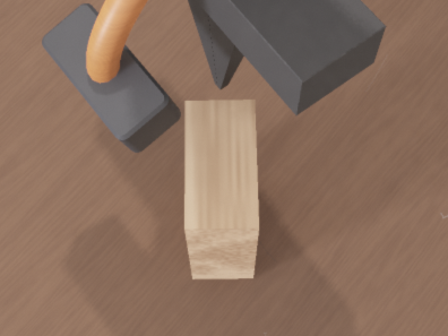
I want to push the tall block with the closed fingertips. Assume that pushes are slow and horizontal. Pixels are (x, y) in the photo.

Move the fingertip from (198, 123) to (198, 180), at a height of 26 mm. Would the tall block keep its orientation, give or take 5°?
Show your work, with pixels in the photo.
In the photo, it goes mostly down.
The center of mass is at (221, 195). Projected to the push's height, it's at (221, 207).
The push's line passes left of the center of mass.
Pushing down, left of the center of mass, turns it counterclockwise.
Answer: No.
